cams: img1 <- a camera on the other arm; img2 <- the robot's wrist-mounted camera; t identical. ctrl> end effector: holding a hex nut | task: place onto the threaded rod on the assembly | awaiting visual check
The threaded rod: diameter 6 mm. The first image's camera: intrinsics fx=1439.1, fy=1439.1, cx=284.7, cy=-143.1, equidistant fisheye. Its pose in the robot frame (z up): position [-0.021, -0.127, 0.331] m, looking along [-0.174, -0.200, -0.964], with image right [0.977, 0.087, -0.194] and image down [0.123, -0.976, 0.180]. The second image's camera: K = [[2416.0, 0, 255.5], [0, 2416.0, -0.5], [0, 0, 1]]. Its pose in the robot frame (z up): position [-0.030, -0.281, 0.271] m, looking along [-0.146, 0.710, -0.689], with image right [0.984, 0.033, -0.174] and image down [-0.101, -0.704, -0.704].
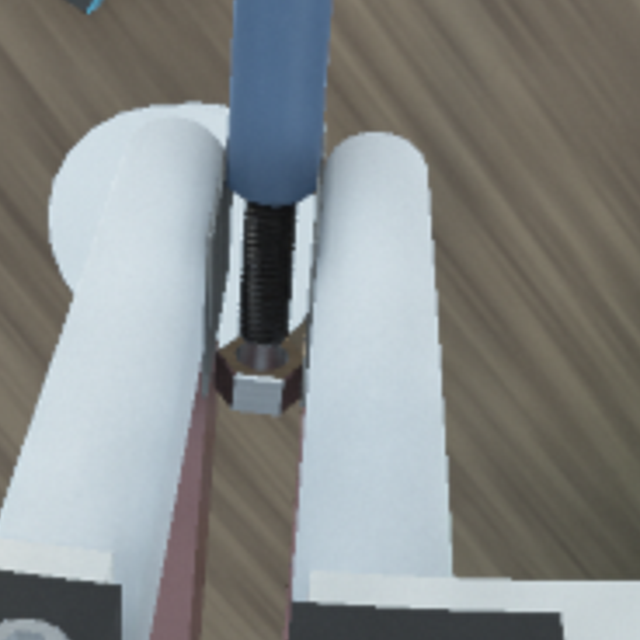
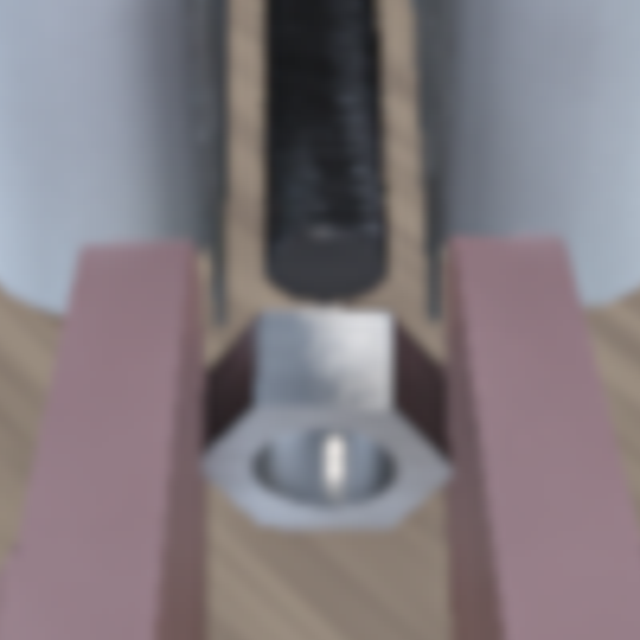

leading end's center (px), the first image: (262, 355)
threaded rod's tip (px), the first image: (263, 333)
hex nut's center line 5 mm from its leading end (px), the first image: (258, 389)
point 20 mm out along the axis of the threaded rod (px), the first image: (255, 463)
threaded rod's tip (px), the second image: (326, 272)
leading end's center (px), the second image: (327, 369)
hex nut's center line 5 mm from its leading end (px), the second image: (324, 467)
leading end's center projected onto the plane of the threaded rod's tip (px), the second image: (326, 290)
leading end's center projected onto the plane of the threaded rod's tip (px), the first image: (263, 326)

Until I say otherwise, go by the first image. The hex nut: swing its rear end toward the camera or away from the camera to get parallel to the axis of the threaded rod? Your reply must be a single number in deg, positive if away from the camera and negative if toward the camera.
+2

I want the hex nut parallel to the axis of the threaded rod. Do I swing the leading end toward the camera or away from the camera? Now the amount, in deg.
toward, 2°

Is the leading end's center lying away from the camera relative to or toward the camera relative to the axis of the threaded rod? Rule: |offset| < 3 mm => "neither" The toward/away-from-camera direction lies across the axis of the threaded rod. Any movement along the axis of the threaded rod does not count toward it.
neither

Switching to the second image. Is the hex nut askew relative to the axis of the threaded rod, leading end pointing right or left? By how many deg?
right, 2°
